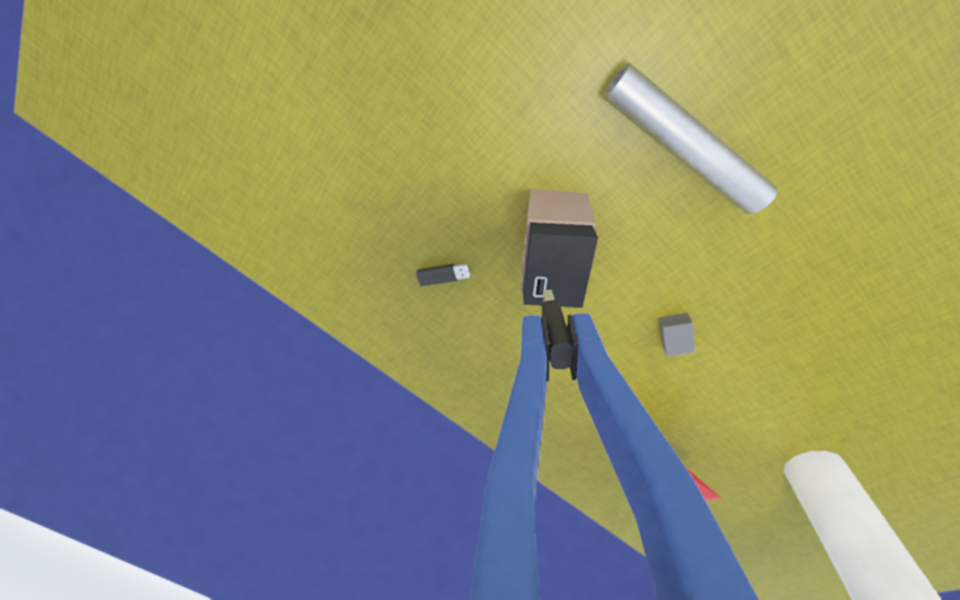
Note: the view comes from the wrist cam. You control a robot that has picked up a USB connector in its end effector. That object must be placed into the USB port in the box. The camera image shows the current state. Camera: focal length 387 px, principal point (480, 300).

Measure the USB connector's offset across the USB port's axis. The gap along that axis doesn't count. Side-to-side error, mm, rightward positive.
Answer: 3 mm

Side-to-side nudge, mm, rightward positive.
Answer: -3 mm

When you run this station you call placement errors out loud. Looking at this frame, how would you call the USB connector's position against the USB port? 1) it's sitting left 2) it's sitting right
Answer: 2

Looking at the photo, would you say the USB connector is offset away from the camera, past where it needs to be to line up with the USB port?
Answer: No

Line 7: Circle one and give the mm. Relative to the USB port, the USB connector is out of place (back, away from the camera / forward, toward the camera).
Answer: Forward, toward the camera, 14 mm

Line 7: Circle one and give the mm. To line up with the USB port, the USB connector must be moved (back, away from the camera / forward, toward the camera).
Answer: Back, away from the camera, 14 mm

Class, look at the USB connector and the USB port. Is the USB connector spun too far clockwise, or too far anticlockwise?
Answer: anticlockwise

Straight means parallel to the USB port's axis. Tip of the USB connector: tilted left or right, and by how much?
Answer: Left by 2°

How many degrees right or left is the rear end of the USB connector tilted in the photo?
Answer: 2° right.

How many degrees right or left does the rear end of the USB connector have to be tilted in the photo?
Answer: 2° left.
